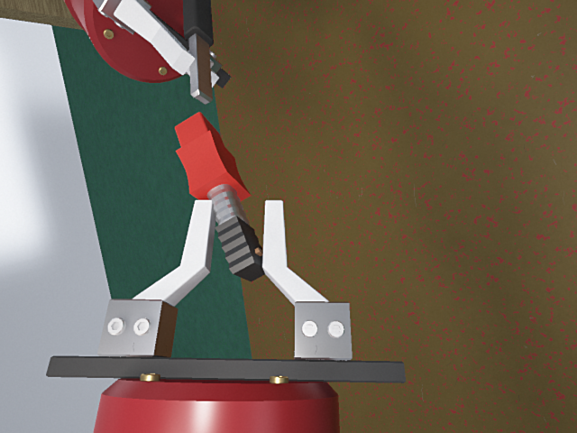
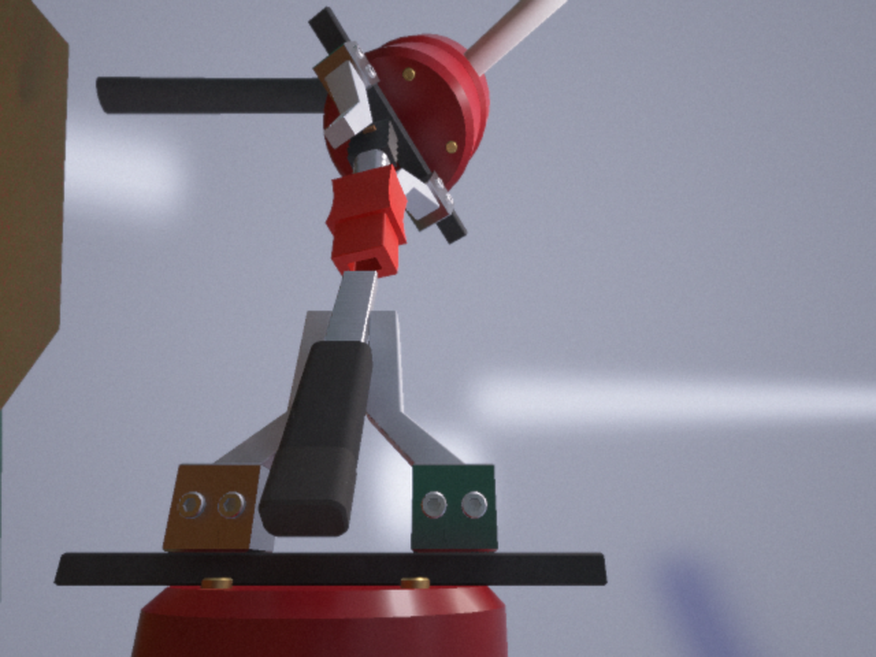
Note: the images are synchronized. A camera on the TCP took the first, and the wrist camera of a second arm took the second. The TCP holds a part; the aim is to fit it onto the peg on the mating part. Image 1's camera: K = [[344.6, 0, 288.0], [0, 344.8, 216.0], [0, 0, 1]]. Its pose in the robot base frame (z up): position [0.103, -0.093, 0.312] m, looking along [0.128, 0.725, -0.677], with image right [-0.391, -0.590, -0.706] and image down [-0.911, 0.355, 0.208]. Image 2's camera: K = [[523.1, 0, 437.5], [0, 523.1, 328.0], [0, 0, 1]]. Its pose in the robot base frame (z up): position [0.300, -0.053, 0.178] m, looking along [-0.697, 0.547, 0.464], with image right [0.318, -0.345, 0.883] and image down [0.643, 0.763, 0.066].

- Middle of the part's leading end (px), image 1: x=197, y=130
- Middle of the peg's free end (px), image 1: x=202, y=99
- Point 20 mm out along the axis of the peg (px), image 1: x=204, y=138
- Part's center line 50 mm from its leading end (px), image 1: x=234, y=224
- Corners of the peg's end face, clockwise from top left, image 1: x=192, y=97, x=198, y=93, x=211, y=101, x=205, y=105
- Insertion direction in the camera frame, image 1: [-0.13, -0.93, 0.35]
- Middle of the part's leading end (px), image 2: x=364, y=266
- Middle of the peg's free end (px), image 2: x=361, y=276
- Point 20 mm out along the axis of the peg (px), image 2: x=369, y=243
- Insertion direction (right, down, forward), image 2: [0.00, 0.58, -0.81]
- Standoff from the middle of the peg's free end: 13.6 mm
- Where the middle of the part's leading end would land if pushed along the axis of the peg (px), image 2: x=359, y=290
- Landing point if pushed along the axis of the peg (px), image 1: x=196, y=105
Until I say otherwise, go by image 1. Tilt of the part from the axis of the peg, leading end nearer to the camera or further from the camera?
Further
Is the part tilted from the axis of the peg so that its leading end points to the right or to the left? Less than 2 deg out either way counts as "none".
Left
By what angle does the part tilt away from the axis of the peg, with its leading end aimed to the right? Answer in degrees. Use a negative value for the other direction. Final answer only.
-13
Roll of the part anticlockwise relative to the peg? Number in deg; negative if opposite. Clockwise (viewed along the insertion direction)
-16
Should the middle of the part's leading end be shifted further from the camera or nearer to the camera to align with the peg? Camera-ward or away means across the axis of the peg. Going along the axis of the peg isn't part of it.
Nearer
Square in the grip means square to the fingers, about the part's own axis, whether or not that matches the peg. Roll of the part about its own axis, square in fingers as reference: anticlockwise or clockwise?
Anticlockwise
